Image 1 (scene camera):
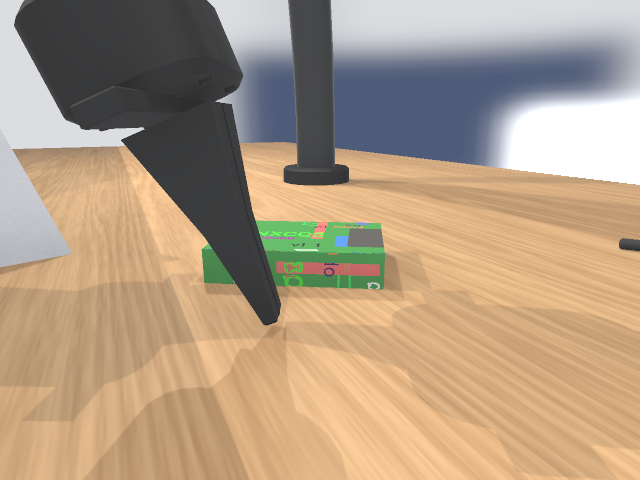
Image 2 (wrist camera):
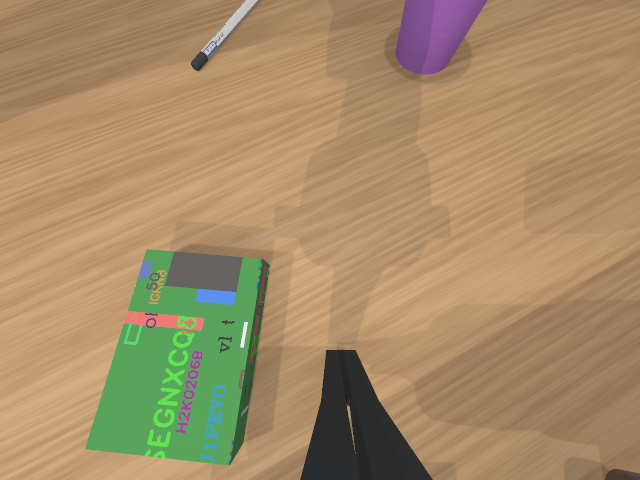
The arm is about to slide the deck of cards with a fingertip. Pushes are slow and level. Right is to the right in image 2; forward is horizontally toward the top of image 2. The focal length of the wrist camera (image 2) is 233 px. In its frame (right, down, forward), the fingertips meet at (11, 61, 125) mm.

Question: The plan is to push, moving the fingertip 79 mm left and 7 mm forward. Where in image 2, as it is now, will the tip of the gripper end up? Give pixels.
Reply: (196, 339)

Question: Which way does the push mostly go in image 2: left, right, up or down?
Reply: left

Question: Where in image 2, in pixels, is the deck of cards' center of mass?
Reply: (192, 341)

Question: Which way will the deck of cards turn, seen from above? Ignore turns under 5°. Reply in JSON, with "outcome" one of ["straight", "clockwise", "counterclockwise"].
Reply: {"outcome": "straight"}

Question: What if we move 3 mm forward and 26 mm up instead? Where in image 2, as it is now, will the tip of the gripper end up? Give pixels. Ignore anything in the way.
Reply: (345, 357)

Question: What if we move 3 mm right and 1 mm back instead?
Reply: (346, 355)

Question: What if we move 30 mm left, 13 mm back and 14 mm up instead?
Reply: (279, 388)
